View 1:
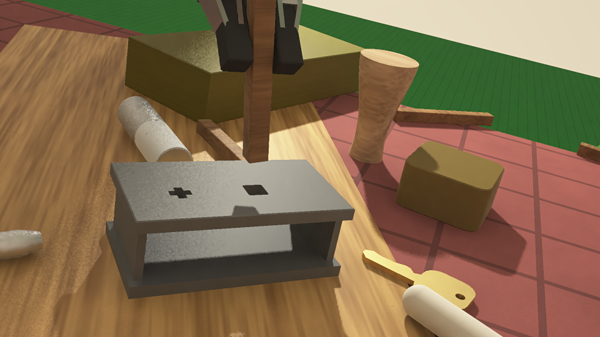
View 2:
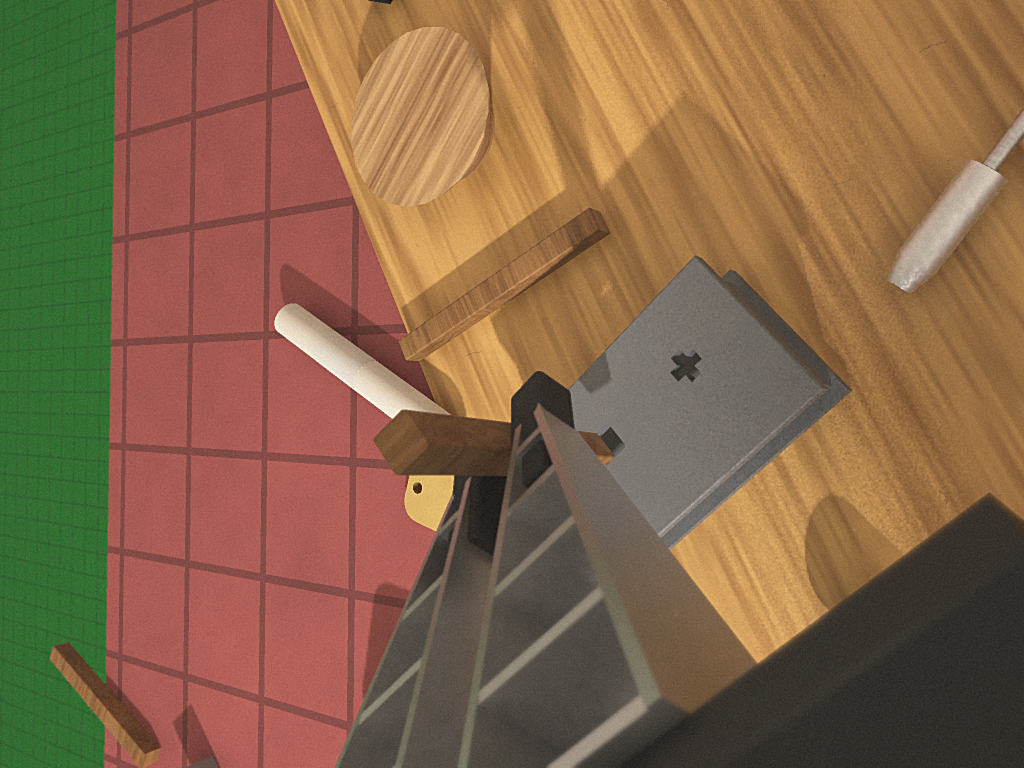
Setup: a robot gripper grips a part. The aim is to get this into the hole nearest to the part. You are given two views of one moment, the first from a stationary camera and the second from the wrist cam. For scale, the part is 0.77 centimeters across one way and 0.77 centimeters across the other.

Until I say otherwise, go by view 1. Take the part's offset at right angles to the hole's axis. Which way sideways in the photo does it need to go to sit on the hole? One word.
right

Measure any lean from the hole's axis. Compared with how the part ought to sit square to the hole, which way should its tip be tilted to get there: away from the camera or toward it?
Toward it

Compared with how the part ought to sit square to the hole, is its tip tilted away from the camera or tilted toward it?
Away from the camera

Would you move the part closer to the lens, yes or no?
Yes

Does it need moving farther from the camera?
No.

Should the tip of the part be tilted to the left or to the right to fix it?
The tip should be tilted to the left.
